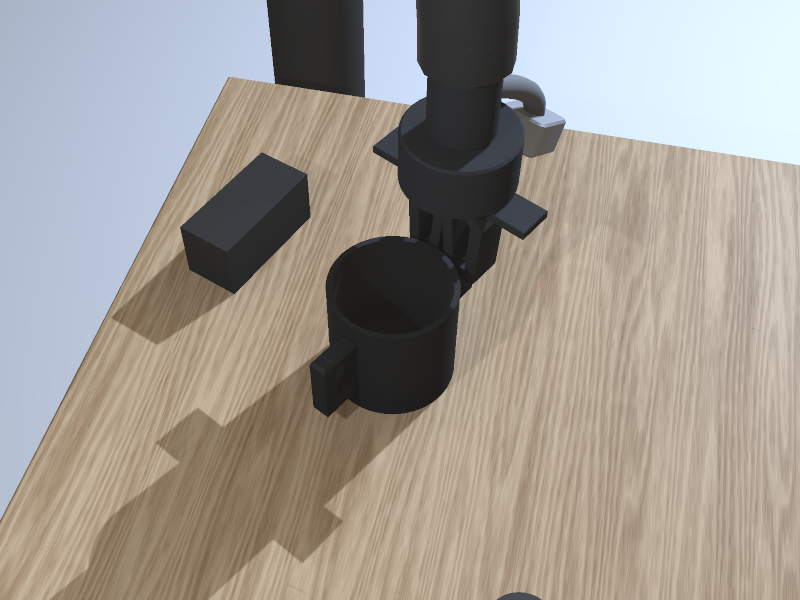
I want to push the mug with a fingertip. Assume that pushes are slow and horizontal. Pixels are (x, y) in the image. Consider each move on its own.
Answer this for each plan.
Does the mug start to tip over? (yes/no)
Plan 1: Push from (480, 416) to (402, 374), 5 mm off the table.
no
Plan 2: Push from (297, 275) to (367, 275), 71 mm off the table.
no
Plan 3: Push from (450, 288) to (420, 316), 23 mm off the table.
no
